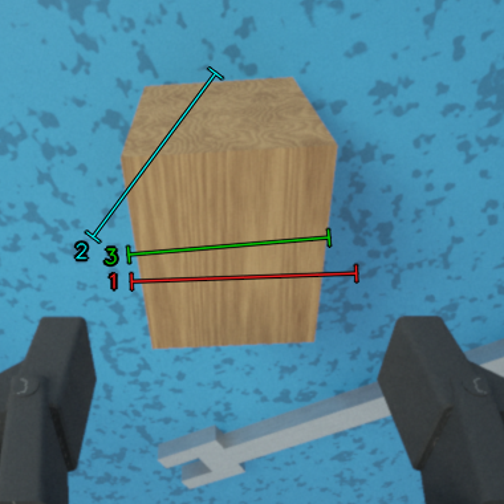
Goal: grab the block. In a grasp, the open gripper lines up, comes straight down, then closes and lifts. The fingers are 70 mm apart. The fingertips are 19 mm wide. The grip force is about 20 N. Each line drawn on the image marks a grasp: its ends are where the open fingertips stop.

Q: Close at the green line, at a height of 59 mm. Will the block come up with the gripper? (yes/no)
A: yes
